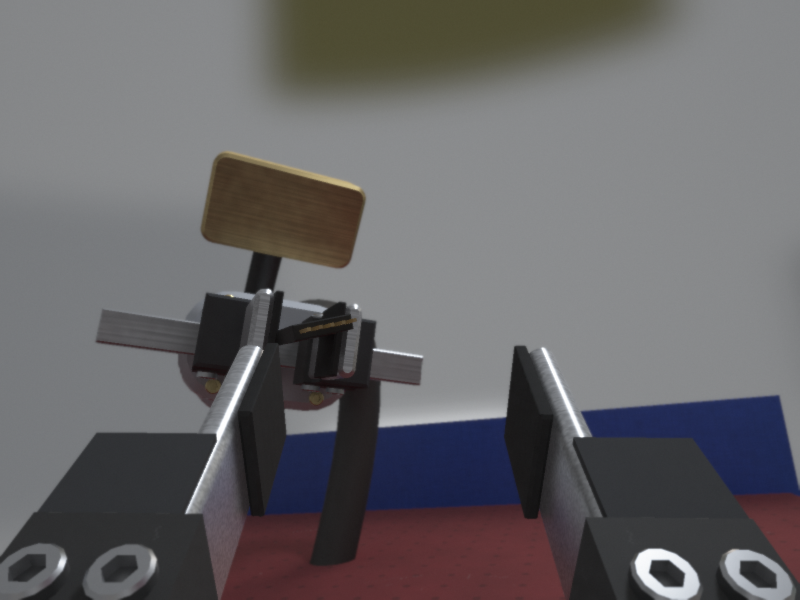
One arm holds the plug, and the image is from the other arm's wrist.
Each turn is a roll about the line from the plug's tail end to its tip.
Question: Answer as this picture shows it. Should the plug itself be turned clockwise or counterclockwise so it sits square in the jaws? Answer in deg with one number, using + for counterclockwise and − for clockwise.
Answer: -20
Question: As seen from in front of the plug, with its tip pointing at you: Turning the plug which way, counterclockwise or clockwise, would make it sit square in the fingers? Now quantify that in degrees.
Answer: Clockwise, 20°
